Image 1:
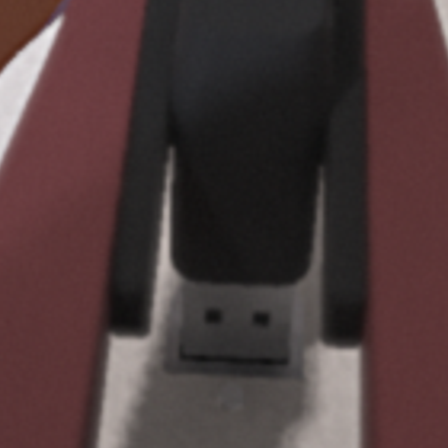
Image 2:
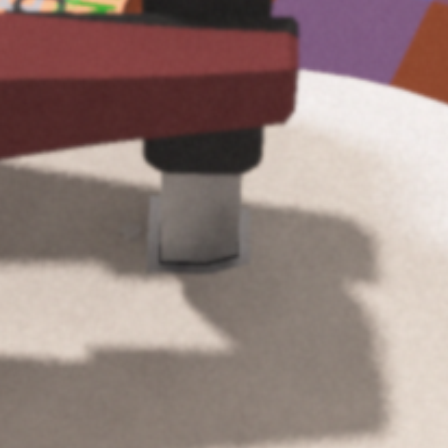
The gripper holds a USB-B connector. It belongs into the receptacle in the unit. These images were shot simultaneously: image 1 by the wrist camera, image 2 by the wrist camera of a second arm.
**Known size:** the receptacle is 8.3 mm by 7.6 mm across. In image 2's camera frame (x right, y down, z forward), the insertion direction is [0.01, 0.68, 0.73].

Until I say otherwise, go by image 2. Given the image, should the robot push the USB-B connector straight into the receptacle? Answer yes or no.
Yes. It's lined up and straight, so push it straight in.

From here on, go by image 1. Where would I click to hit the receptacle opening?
(236, 317)

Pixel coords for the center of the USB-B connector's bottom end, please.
(237, 315)

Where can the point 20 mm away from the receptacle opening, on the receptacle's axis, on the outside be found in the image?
(247, 157)

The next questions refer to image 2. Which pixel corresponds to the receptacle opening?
(199, 234)

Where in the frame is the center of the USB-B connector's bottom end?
(200, 234)

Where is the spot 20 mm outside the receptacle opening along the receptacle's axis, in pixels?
(204, 72)

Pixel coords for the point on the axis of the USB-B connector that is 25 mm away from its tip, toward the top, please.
(206, 24)

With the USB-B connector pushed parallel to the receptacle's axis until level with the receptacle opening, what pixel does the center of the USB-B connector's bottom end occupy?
(200, 235)

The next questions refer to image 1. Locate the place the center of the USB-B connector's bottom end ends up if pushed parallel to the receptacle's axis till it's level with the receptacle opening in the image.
(237, 316)

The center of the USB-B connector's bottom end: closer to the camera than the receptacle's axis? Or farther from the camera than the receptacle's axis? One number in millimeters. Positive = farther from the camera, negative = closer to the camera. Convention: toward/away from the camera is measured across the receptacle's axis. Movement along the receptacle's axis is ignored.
+0.1
